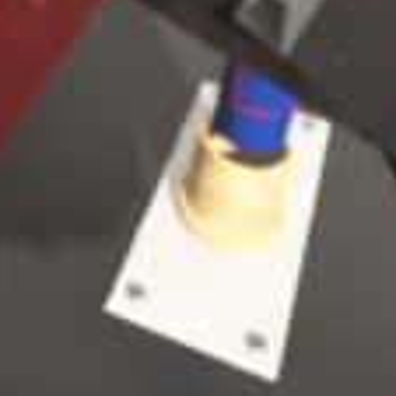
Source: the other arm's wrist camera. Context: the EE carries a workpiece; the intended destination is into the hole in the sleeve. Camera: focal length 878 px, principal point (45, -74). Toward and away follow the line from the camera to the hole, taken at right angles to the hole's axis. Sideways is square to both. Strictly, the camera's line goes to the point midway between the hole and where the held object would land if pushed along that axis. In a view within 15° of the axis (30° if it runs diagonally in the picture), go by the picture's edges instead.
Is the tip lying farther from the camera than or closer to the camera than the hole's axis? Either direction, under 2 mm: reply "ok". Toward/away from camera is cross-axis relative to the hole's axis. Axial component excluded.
ok
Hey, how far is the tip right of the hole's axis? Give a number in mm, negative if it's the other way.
-0.4
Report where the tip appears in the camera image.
(248, 127)
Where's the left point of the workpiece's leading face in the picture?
(212, 115)
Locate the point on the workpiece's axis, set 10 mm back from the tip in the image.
(257, 95)
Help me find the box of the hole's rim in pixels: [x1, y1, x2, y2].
[208, 111, 287, 166]
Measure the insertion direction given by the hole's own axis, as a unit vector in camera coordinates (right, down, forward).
[-0.10, 0.87, 0.48]
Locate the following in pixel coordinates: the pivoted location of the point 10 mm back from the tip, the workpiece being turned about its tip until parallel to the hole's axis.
(257, 95)
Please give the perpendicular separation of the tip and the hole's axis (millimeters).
0.4
